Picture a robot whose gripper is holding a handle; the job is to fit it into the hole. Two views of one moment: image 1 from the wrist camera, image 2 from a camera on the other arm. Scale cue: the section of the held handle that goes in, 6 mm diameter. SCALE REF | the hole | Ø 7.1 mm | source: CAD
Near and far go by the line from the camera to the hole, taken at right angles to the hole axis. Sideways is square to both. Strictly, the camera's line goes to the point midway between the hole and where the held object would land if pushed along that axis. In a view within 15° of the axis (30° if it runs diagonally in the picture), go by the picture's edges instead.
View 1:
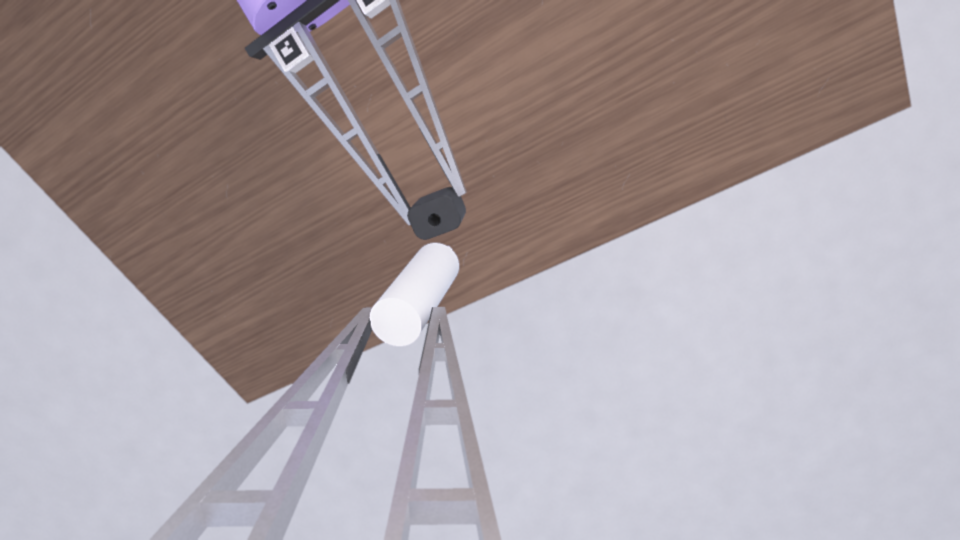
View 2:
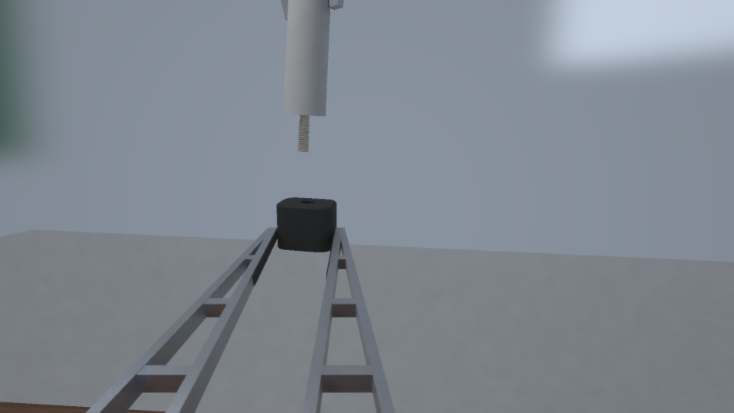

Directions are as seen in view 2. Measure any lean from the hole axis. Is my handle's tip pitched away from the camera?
Yes.

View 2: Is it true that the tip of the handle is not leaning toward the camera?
Yes

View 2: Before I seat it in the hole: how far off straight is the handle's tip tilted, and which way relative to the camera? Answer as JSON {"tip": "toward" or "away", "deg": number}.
{"tip": "away", "deg": 3}

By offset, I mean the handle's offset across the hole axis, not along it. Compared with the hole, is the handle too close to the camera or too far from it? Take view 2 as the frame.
Too far

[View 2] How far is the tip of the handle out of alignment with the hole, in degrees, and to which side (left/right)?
3 degrees, left

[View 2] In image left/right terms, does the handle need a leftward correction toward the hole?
No

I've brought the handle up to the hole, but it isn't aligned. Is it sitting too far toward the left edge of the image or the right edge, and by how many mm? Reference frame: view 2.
The left edge, 2.3 mm
